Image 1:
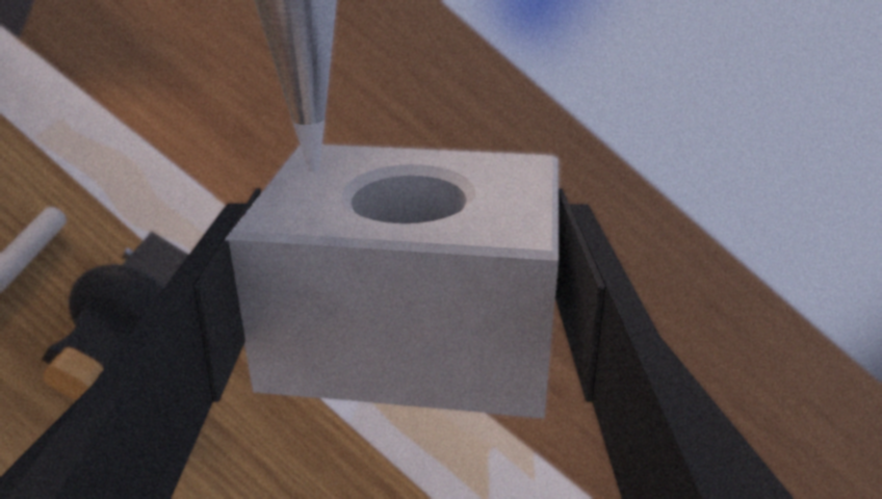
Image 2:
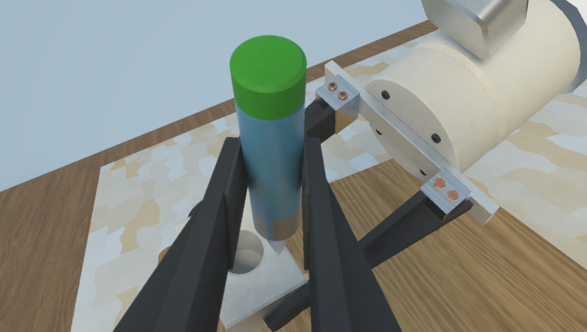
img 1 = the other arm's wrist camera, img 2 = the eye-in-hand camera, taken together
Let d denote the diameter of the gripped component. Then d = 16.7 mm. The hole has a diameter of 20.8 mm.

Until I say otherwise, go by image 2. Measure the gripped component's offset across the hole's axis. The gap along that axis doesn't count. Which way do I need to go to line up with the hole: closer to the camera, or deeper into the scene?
Deeper into the scene.
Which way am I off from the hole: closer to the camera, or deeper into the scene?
Closer to the camera.
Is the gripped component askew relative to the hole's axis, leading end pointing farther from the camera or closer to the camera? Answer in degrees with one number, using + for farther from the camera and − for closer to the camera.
0
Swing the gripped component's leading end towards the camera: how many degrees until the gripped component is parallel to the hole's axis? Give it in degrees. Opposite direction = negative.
0
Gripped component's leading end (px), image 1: (313, 169)
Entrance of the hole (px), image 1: (408, 191)
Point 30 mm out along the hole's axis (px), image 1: (402, 20)
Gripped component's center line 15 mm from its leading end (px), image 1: (304, 77)
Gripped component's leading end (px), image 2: (278, 253)
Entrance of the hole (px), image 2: (240, 250)
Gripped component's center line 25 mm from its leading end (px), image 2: (277, 229)
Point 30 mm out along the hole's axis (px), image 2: (233, 222)
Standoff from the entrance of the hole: 9.2 mm
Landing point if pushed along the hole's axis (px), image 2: (278, 260)
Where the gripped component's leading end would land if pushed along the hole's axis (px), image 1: (319, 219)
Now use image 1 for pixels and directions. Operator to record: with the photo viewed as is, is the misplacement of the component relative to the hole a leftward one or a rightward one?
Leftward
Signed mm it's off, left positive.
15.7 mm
